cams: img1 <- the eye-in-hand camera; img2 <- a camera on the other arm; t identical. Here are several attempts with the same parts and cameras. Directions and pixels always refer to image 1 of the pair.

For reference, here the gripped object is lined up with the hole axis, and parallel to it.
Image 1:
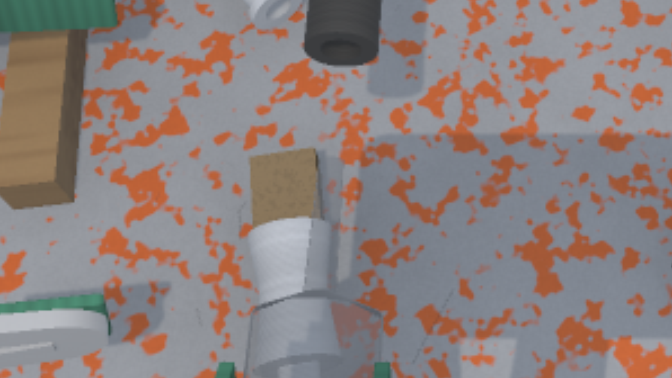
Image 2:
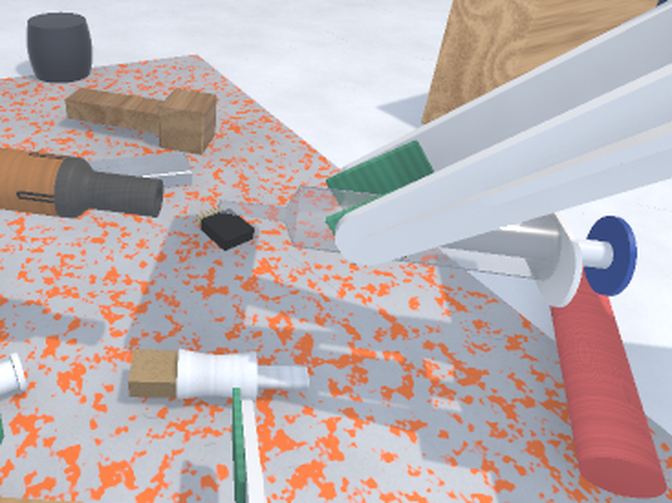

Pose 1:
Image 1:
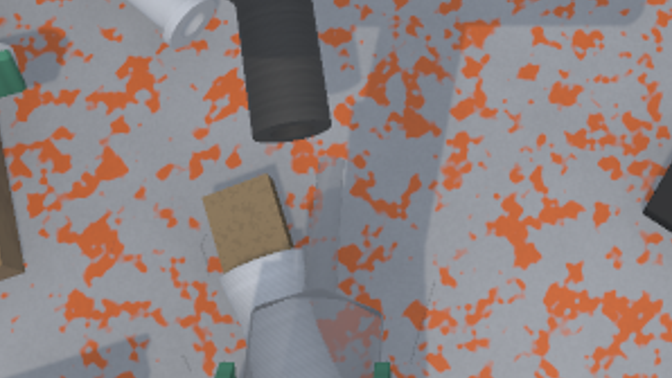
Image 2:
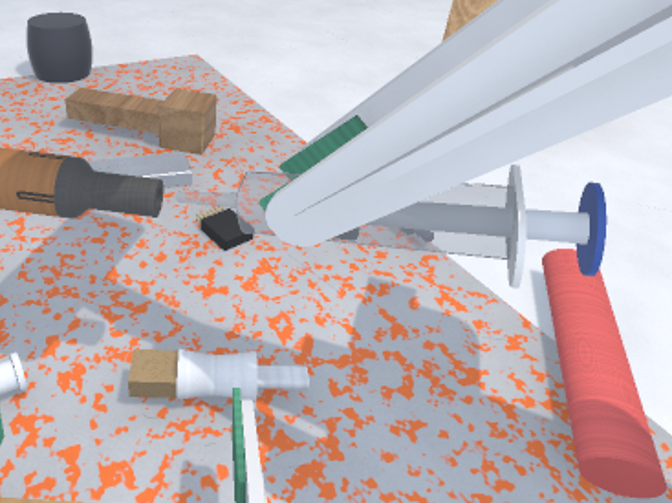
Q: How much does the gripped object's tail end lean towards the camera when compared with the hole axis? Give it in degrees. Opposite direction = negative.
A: 10

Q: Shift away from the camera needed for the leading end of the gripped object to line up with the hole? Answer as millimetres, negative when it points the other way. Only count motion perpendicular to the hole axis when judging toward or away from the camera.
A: -1.2

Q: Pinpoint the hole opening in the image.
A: [292, 131]

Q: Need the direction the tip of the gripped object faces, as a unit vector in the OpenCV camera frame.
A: [0.00, -0.84, 0.55]
